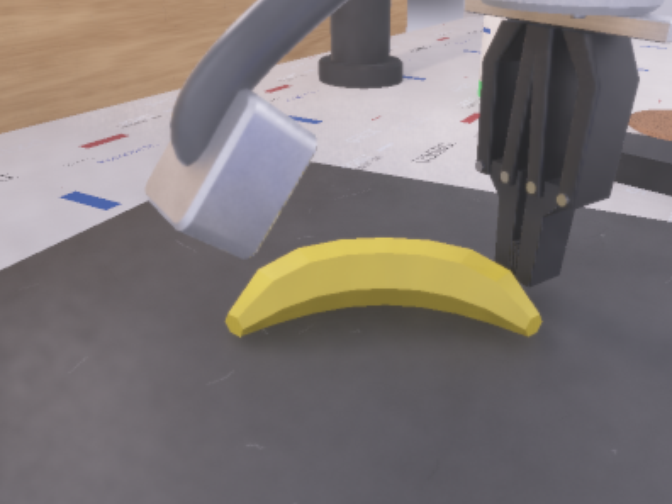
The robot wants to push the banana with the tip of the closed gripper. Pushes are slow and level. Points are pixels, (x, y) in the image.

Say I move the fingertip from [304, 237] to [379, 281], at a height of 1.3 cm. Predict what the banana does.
It slides, and turns counterclockwise by about 20° (seen from above).
